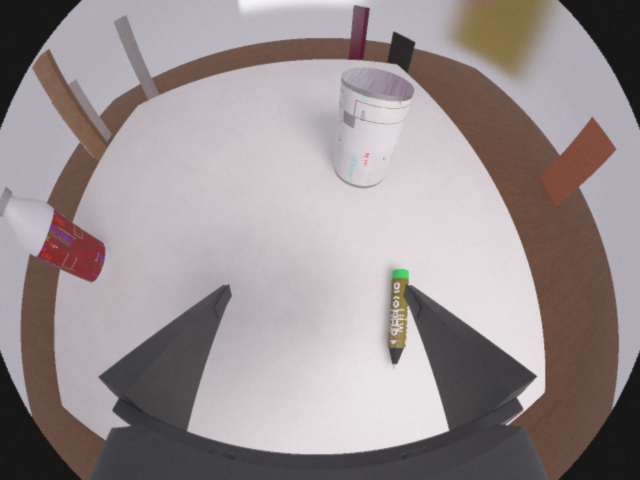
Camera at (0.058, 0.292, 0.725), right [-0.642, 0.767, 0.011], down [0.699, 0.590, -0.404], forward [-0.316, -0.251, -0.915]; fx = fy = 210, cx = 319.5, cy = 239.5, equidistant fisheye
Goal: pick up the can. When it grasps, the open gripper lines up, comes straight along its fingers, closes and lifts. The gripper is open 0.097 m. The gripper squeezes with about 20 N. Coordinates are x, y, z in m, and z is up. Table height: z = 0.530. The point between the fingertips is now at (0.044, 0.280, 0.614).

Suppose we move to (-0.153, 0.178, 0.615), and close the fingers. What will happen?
It's held firmly, and lifts cleanly.

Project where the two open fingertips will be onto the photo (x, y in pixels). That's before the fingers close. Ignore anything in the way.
(318, 88) and (400, 95)

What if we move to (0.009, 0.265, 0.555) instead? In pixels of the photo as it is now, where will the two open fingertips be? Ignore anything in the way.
(274, 261) and (385, 260)

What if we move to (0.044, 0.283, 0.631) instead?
(221, 287) and (420, 286)
